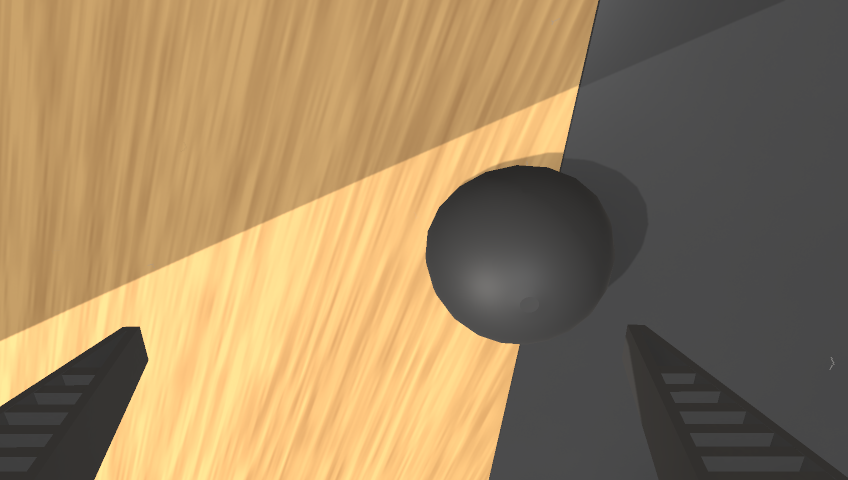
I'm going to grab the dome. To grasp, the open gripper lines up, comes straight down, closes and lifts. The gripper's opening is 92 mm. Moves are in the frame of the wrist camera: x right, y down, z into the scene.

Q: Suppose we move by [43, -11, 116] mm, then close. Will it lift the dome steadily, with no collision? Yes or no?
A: Yes

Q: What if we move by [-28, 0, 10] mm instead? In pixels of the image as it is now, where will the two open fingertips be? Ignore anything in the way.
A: [26, 336] and [473, 335]

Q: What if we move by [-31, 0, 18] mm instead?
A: [34, 331] and [457, 330]
